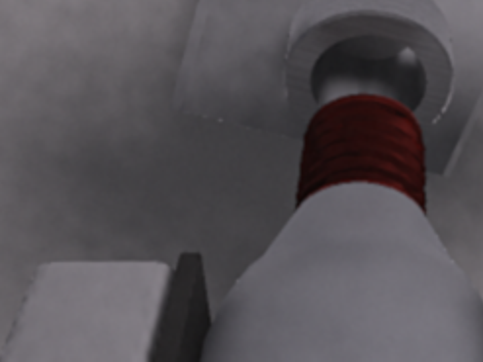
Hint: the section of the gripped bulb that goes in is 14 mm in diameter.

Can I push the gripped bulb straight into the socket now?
Yes. It's lined up and straight, so slide it straight in.
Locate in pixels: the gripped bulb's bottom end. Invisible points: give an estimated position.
(364, 137)
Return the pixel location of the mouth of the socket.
(368, 83)
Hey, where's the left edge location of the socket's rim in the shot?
(310, 80)
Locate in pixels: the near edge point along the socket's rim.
(370, 35)
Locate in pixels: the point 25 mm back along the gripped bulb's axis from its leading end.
(355, 332)
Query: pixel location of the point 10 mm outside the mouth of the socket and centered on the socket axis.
(366, 139)
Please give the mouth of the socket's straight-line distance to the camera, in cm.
11.5 cm
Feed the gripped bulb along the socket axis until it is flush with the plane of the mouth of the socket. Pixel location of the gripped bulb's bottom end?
(366, 82)
